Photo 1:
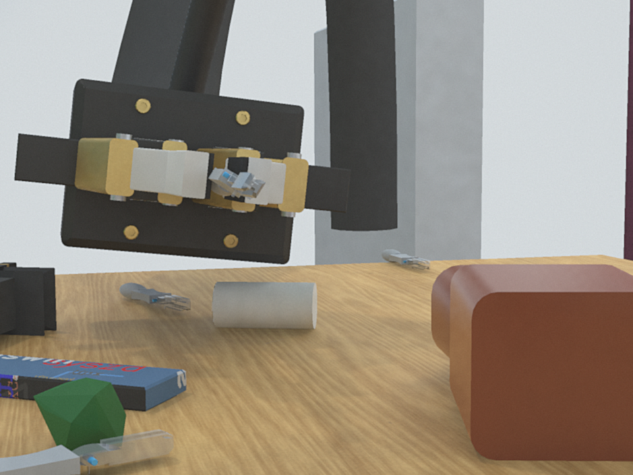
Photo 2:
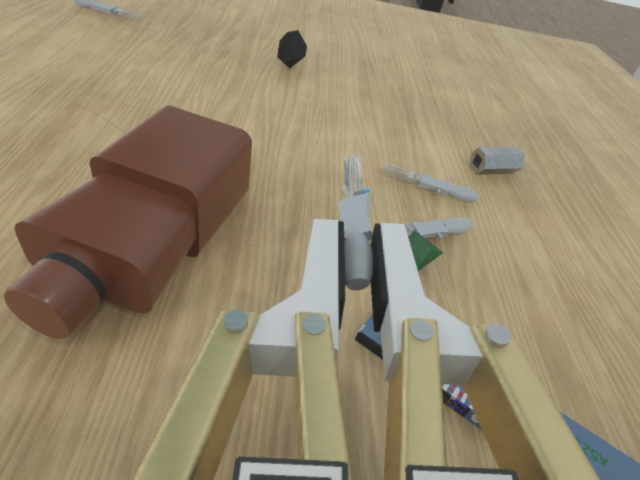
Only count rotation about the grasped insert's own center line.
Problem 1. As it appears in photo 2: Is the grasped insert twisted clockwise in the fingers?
No

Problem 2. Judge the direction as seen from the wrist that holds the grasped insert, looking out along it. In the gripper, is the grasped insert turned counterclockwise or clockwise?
Counterclockwise

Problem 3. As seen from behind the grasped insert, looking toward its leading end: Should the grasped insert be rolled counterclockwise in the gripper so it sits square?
No

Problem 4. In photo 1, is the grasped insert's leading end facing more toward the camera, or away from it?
Toward
